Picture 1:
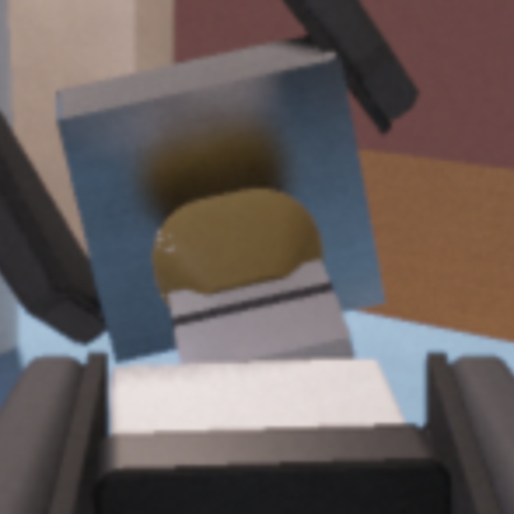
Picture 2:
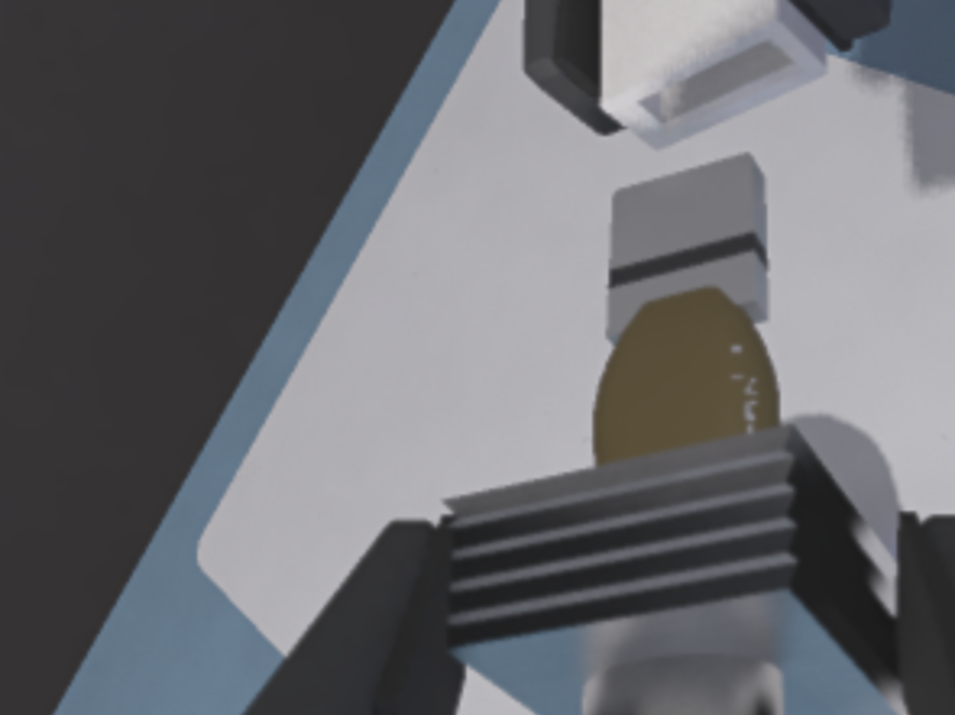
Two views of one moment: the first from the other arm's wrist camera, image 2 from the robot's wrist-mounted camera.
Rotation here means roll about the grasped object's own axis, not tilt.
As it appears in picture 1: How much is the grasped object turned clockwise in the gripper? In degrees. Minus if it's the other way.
25

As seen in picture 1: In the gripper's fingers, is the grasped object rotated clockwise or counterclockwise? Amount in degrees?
Clockwise, 25°

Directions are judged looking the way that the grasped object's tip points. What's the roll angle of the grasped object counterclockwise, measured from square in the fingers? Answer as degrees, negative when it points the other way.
25

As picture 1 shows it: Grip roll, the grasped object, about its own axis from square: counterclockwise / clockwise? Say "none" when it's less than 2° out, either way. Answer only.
Clockwise
